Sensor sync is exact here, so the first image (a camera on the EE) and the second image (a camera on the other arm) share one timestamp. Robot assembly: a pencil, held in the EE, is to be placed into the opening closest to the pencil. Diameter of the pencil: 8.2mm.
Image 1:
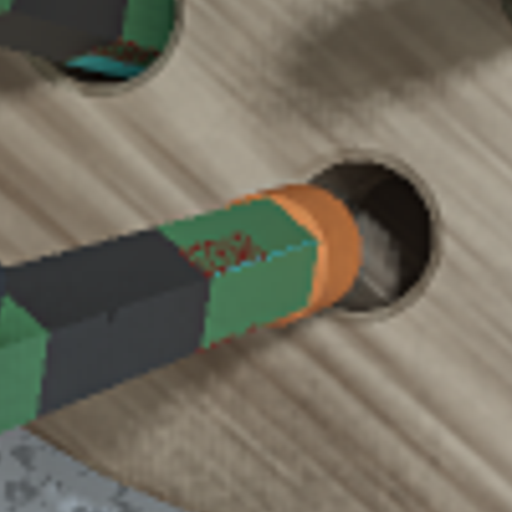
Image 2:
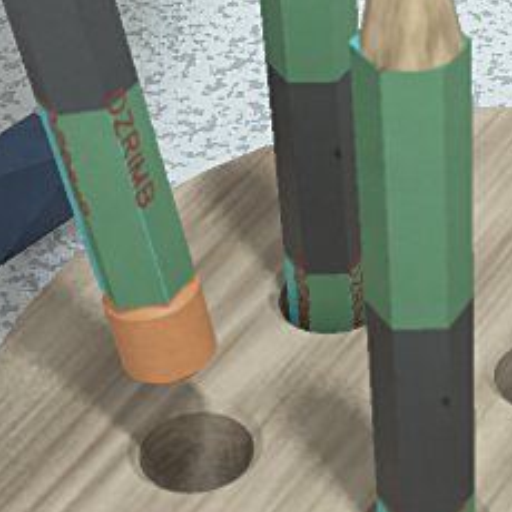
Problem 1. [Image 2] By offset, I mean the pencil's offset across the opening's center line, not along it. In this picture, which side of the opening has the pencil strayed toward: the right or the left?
It has strayed toward the left.
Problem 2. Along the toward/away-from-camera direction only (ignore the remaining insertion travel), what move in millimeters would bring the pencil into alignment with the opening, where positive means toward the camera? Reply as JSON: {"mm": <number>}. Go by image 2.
{"mm": 1.4}
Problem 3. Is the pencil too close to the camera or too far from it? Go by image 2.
Too far
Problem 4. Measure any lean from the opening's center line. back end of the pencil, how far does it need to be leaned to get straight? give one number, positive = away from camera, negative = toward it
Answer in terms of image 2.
-5°
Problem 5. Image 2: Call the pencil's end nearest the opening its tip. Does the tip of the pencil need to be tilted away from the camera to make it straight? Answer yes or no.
yes
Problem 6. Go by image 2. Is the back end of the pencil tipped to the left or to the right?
left
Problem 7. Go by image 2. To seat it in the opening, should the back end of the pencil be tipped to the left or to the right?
right
